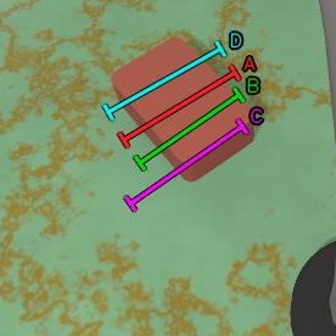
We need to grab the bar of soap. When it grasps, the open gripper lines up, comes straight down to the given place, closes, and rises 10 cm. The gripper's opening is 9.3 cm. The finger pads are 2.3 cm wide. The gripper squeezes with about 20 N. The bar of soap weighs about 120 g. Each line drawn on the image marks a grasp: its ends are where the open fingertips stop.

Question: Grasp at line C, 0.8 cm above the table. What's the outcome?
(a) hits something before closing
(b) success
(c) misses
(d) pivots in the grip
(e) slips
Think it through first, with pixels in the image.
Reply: Open fingertips: [130, 203] and [242, 126]
Way in: a finger hits the bar of soap at [232, 99].
Answer: a
